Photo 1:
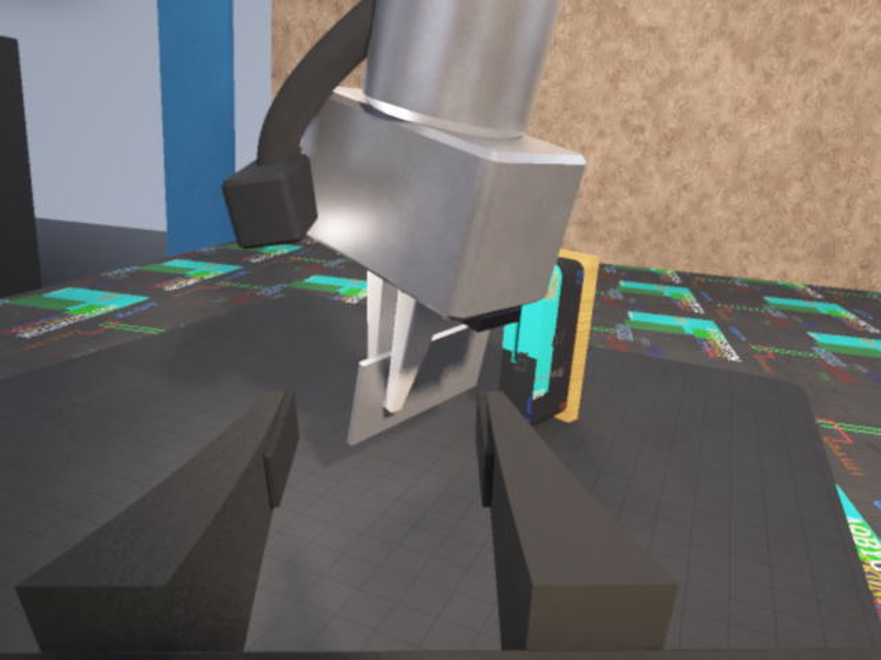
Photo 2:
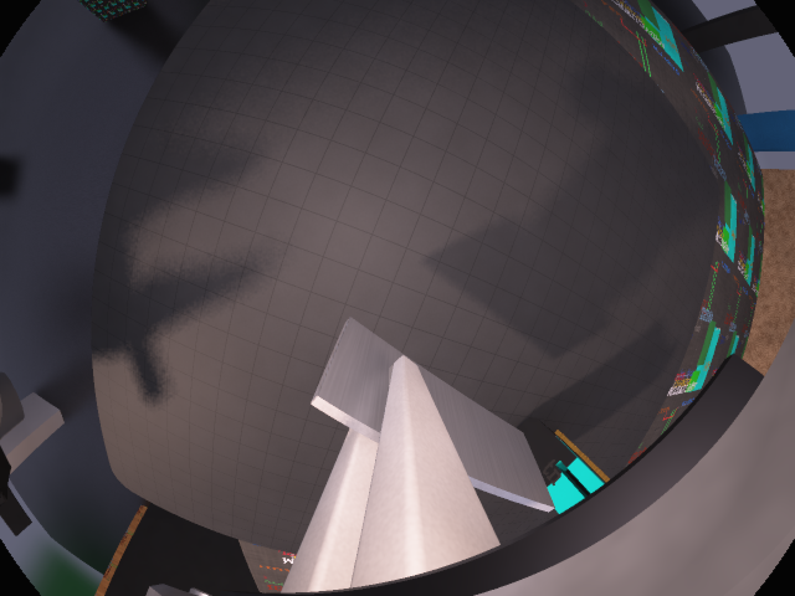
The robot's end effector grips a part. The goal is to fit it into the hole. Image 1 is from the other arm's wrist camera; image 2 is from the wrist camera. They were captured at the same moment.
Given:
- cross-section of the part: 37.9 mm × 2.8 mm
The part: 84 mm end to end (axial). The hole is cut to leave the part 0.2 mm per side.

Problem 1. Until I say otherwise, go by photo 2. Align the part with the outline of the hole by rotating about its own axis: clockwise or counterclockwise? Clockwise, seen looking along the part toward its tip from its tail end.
counterclockwise
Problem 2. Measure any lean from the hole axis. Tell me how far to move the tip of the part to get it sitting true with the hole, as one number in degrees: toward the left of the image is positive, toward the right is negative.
4°
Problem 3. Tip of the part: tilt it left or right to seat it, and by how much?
Left by 4°
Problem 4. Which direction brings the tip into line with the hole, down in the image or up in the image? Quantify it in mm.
down, 4 mm
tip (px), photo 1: [482, 351]
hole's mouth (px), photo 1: [517, 327]
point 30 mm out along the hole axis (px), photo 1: [480, 336]
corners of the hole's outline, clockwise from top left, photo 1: [519, 291], [523, 292], [516, 363], [511, 361]
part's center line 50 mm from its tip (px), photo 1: [412, 380]
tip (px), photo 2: [535, 469]
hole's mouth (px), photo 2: [580, 487]
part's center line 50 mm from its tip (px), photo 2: [437, 416]
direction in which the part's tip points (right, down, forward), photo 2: [0.78, 0.59, 0.19]
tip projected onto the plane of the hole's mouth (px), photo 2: [566, 486]
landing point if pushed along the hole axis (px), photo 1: [522, 340]
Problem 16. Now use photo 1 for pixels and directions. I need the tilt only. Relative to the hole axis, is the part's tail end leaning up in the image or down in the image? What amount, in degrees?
down, 5 degrees
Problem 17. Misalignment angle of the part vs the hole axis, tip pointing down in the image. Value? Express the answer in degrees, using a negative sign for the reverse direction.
-5
